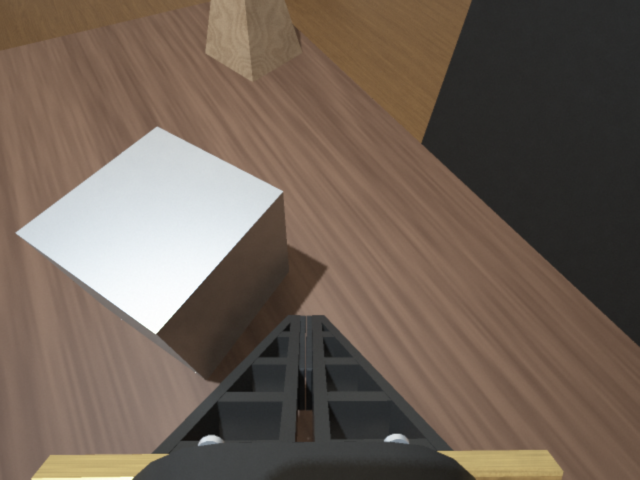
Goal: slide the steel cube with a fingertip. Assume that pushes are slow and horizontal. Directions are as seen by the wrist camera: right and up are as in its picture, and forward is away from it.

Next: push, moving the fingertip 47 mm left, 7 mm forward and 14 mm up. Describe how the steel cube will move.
It slides, and turns clockwise by about 15° (seen from above).
